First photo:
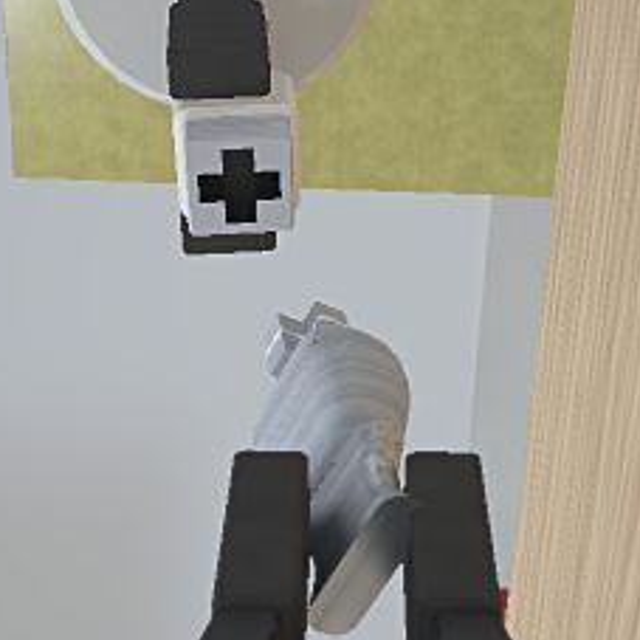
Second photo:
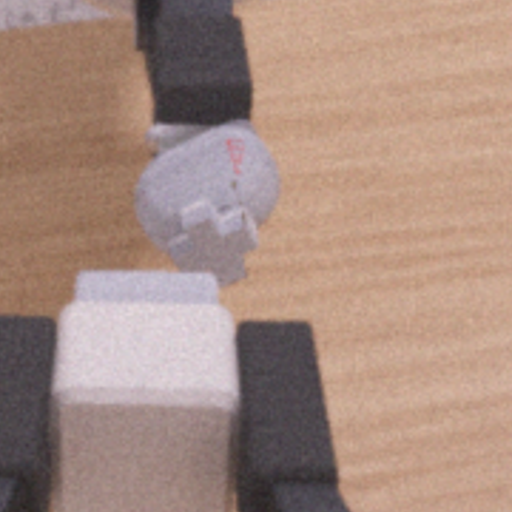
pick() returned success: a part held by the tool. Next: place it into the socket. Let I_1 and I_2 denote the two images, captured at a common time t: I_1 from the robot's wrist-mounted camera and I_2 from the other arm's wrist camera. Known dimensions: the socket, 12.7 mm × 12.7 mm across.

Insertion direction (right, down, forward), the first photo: [-0.09, -0.53, 0.84]
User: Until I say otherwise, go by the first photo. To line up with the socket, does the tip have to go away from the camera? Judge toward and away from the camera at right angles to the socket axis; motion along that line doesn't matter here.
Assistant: No
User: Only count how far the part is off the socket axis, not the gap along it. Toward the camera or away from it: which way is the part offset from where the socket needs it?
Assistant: Away
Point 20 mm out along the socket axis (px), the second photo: (147, 235)
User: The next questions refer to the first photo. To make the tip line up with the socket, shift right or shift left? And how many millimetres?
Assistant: Left, 8 mm
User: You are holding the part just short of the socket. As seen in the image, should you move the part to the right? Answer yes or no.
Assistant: No
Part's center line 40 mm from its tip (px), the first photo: (357, 531)
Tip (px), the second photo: (215, 253)
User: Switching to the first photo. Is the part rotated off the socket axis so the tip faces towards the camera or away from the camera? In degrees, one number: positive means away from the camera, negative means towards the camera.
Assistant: 1
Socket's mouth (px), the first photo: (239, 186)
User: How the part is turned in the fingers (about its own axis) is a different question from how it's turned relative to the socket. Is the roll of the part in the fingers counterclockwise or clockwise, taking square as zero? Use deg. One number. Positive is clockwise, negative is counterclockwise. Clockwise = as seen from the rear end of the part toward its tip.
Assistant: 29
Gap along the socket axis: 28 mm
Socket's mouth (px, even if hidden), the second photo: (146, 326)
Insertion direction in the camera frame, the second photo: [-0.03, 0.50, -0.86]
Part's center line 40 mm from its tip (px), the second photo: (199, 136)
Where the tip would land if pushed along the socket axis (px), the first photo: (295, 240)
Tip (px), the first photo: (309, 339)
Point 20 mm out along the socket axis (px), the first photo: (243, 250)
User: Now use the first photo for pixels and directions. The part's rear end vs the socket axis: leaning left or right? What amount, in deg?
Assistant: Right, 3 deg
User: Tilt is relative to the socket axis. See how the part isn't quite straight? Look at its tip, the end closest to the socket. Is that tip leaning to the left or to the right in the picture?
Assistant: Left
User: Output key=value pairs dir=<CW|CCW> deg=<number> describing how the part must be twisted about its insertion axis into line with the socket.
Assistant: dir=CCW deg=29
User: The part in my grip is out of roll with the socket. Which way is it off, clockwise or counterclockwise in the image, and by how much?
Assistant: Clockwise, by 29°.
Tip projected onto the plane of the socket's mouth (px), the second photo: (224, 381)
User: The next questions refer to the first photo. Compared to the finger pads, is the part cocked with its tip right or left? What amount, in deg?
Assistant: Left, 10 deg
